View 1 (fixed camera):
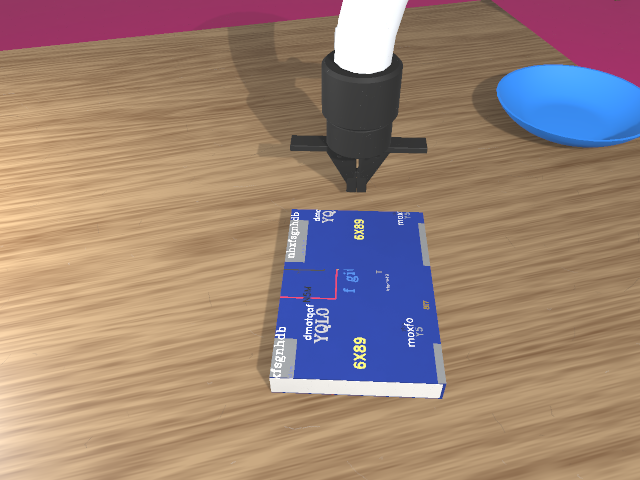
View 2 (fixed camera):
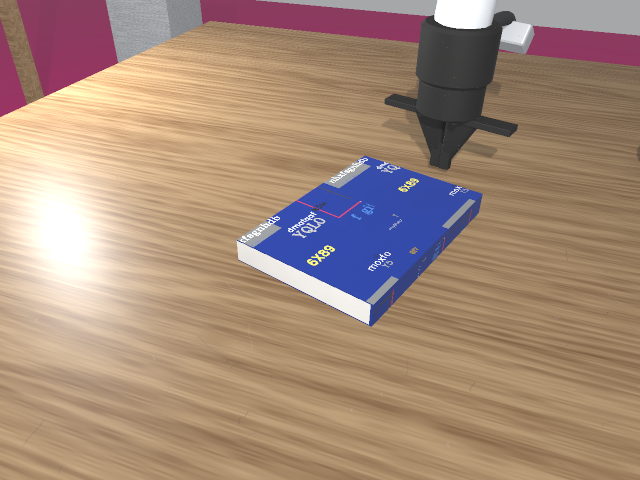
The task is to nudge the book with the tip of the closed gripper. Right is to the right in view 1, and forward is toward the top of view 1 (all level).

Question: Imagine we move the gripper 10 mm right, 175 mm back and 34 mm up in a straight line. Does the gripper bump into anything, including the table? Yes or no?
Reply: Yes
